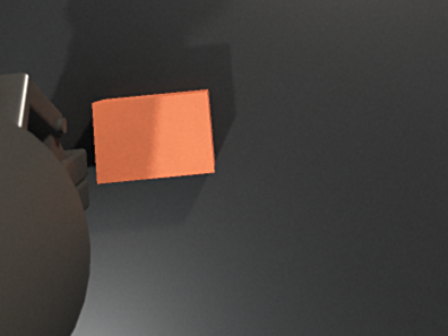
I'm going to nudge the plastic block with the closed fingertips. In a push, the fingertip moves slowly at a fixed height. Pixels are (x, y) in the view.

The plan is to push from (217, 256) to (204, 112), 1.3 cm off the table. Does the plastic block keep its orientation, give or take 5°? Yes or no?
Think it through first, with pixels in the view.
In the view, it goes mostly up.
The center of mass is at (156, 133).
The push's line passes right of the center of mass.
Pushing up, right of the center of mass, turns it counterclockwise.
Answer: No
